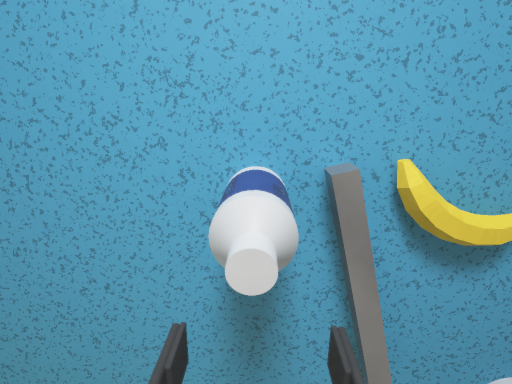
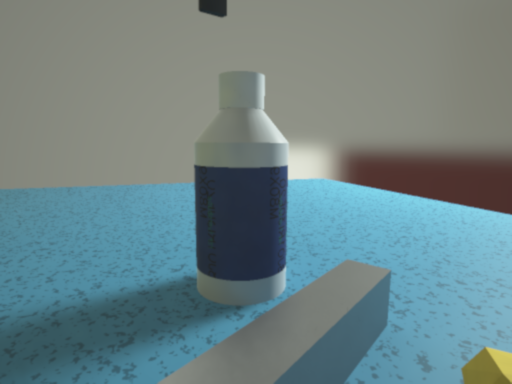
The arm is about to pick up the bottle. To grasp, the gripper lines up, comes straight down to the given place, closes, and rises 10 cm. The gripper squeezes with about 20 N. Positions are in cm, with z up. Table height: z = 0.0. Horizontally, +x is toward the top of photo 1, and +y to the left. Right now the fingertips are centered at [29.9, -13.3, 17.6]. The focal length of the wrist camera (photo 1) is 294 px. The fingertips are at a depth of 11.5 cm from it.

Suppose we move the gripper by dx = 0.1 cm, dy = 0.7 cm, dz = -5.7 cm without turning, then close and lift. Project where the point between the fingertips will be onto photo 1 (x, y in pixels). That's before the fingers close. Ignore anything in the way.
[247, 263]

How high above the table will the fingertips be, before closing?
11.9 cm

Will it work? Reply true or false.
true
